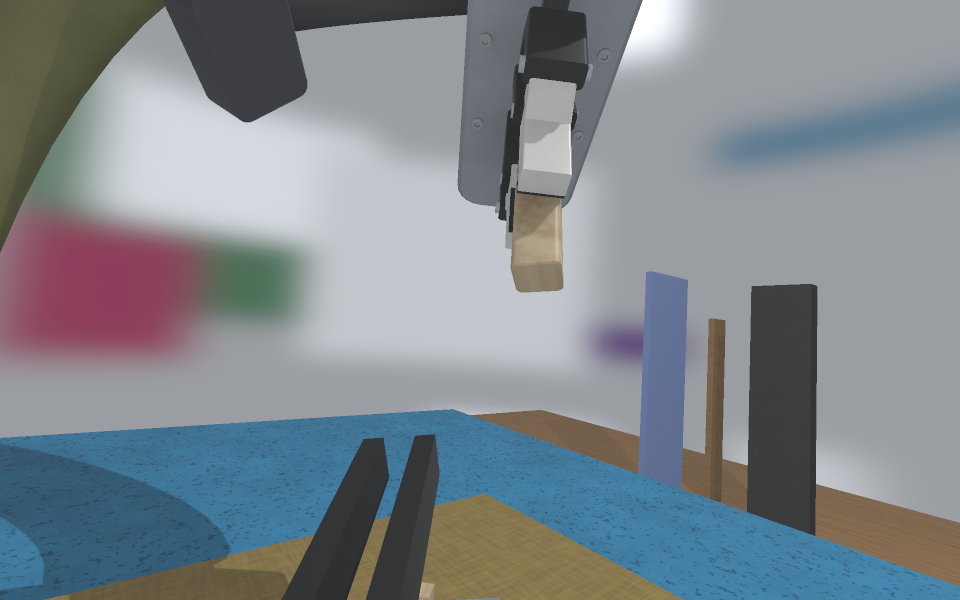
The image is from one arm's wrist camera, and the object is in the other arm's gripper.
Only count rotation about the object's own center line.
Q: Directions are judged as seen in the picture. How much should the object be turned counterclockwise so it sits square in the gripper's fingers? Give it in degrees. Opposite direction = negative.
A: -18
